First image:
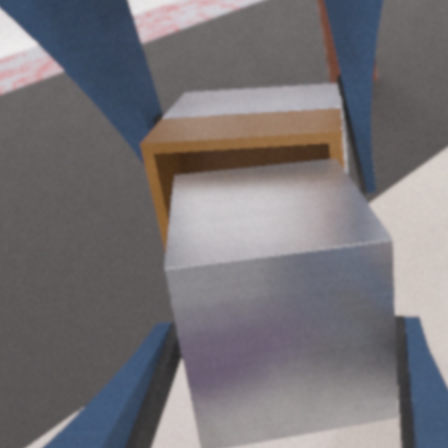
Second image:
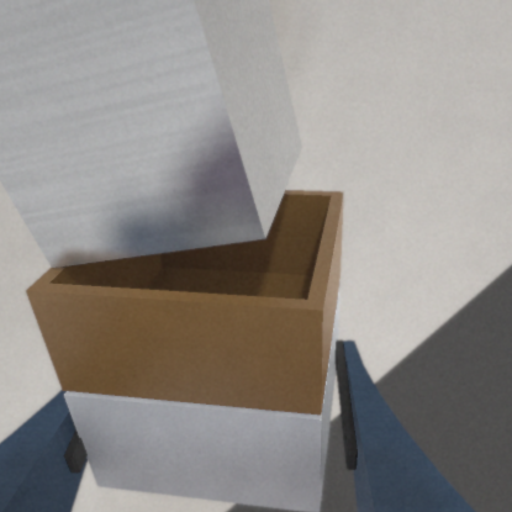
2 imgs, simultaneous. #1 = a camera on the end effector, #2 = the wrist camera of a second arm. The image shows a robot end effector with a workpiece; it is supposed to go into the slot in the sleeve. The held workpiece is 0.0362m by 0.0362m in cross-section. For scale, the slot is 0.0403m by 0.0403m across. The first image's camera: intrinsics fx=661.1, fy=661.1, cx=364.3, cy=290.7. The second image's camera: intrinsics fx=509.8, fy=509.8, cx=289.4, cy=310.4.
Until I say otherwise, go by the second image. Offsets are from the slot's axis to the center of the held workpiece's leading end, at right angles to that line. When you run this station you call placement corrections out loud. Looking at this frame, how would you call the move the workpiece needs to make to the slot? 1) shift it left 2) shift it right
2

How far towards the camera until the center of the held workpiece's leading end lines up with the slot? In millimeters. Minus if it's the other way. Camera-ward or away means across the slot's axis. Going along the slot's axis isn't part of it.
2.2

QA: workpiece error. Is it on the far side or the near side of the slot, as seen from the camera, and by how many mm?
Far side, 2.2 mm

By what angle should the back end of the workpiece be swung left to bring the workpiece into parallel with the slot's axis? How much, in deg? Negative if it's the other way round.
-12

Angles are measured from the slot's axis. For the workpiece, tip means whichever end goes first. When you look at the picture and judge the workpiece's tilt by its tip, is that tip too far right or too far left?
The tip is too far right.

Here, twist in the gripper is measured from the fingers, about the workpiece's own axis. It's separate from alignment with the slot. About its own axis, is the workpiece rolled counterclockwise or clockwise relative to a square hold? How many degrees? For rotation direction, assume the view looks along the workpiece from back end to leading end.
0 degrees

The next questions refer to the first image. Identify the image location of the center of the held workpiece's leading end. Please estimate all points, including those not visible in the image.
[266, 241]

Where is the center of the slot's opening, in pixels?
[253, 228]

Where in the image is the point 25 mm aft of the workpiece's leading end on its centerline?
[277, 286]

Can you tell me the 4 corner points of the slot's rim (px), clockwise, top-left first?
[153, 153], [329, 143], [342, 294], [186, 303]

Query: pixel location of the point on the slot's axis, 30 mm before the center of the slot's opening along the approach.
[234, 290]

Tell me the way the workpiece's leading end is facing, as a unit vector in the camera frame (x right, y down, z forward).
[-0.22, -0.43, 0.87]

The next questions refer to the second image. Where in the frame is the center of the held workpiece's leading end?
[190, 202]

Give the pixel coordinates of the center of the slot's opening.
[211, 232]

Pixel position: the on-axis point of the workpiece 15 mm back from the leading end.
[157, 117]

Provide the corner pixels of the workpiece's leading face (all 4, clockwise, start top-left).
[140, 177], [302, 148], [265, 239], [52, 268]

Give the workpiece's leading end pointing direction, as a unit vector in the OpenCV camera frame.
[0.24, 0.79, 0.56]

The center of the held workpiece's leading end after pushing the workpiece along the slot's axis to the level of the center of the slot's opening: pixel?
[193, 229]

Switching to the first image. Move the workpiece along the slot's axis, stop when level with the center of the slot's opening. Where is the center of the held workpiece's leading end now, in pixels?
[268, 231]
